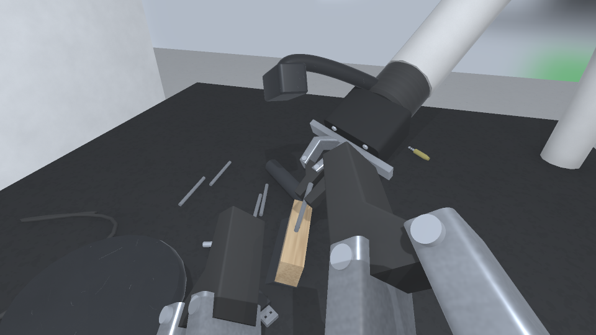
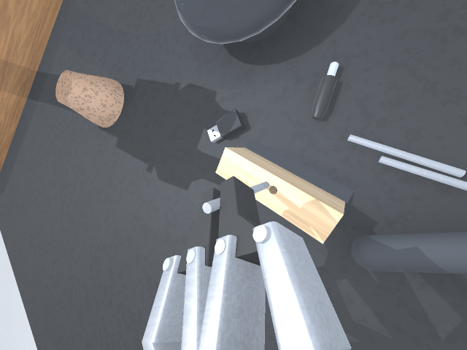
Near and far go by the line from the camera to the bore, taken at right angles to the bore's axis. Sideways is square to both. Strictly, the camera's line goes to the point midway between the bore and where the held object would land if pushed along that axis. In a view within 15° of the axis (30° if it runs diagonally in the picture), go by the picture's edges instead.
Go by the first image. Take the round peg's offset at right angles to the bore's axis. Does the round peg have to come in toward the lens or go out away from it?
out
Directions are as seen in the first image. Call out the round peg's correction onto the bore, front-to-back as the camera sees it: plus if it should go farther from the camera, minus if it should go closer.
+5.5 mm
